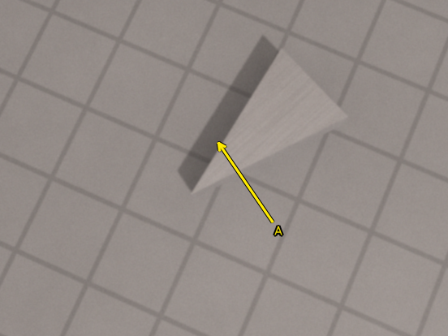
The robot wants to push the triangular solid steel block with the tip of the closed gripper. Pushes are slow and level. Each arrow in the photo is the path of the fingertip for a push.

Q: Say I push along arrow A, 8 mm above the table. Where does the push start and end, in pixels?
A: From (272, 221) to (218, 143)

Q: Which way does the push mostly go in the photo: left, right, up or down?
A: up

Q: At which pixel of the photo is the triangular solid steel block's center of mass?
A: (273, 123)

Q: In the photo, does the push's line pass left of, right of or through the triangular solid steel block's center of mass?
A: Left of it

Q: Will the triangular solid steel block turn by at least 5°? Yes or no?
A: Yes
